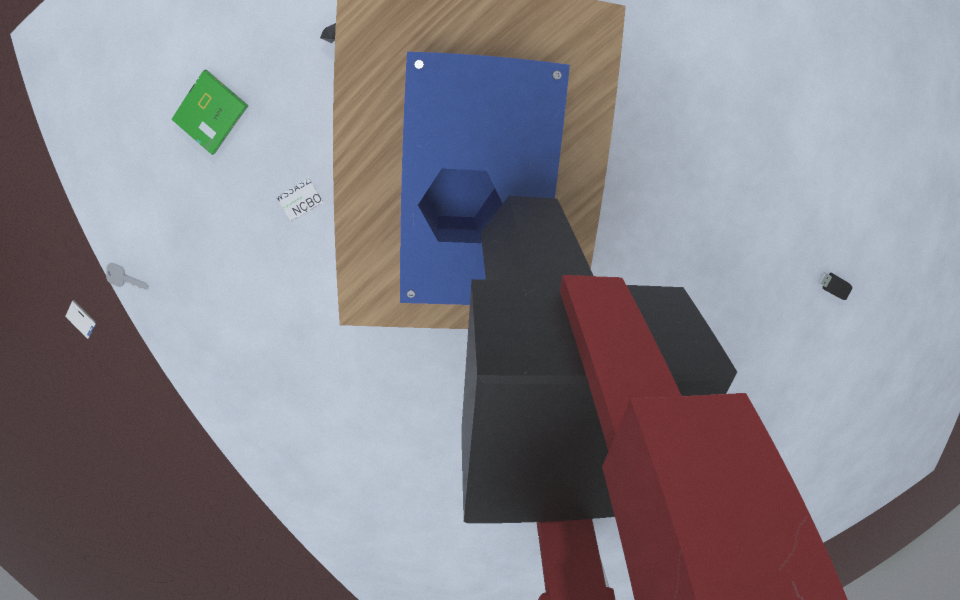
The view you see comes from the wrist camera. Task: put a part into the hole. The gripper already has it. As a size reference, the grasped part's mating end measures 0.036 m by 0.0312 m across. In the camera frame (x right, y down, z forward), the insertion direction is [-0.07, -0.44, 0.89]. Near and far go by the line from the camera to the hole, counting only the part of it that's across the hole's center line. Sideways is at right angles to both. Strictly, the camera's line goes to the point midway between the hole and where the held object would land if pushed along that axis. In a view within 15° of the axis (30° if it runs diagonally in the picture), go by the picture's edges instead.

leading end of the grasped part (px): [528, 235]
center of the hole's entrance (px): [461, 206]
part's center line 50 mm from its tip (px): [550, 314]
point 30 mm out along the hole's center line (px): [465, 226]
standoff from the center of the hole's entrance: 42.6 mm
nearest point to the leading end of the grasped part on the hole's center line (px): [467, 237]
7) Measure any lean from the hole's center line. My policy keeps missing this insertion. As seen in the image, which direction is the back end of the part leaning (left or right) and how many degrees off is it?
Left, 5 degrees
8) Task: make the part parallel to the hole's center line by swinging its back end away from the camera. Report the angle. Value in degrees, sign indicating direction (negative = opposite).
-7
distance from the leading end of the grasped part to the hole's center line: 23.0 mm
